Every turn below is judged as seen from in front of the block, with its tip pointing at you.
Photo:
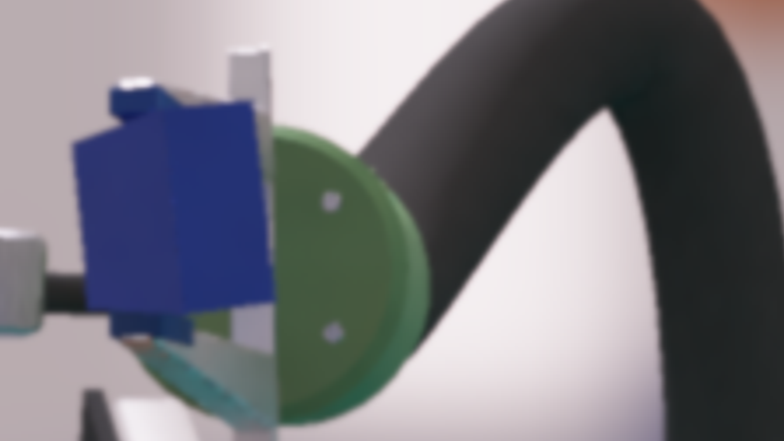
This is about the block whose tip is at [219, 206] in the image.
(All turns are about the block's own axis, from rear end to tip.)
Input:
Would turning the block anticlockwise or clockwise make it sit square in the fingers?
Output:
clockwise

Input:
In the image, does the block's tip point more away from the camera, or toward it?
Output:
toward

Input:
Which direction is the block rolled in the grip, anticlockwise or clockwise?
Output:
anticlockwise
